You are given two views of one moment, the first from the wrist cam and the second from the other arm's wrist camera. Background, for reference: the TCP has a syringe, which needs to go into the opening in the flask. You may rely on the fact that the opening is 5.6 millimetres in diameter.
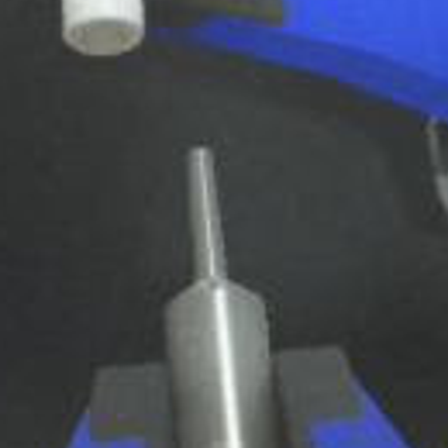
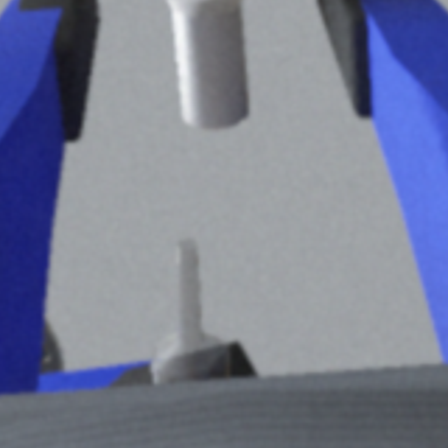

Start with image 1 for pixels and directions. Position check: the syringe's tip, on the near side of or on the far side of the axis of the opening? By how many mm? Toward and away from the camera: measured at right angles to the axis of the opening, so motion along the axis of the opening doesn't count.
0 mm
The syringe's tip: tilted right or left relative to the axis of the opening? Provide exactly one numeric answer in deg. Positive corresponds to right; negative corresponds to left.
-1
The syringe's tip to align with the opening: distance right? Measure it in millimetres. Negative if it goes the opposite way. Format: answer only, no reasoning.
-11
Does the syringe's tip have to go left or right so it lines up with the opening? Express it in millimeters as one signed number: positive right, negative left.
-11
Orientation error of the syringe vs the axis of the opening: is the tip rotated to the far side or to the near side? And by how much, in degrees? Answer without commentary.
far side, 3 degrees
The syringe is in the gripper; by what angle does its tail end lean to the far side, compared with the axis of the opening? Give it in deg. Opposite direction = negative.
-3
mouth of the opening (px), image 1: (104, 37)
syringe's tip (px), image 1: (199, 153)
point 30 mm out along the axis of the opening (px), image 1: (116, 268)
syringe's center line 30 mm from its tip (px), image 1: (221, 389)
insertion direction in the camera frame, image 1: [-0.06, -0.96, 0.27]
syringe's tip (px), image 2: (187, 244)
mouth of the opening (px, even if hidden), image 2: (216, 115)
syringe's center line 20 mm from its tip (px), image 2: (190, 355)
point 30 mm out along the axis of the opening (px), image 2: (231, 284)
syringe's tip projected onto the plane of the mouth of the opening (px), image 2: (177, 147)
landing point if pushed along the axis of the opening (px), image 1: (190, 32)
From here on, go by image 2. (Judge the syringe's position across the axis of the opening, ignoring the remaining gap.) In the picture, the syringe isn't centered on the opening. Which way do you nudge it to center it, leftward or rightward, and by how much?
Rightward, 6 mm
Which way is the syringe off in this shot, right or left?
It's off to the left.
